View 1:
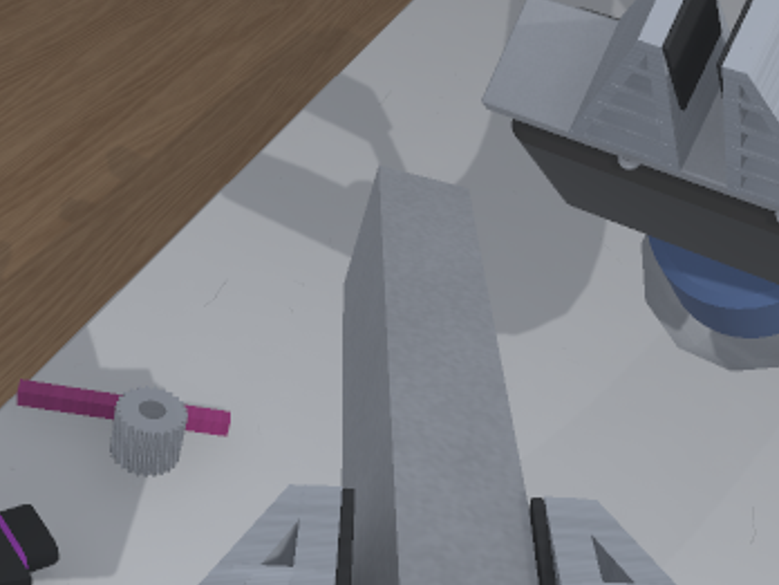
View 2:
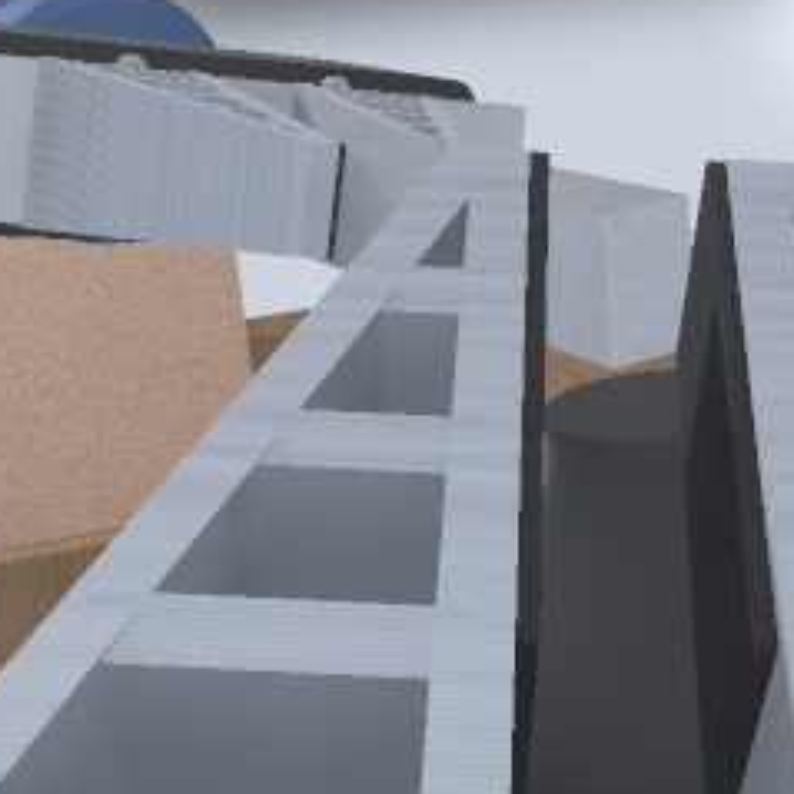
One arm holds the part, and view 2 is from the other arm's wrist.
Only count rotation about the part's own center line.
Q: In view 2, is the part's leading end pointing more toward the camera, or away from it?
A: toward
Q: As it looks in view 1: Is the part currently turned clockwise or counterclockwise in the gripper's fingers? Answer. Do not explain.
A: clockwise
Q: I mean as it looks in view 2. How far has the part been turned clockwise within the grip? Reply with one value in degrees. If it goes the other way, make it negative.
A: -13
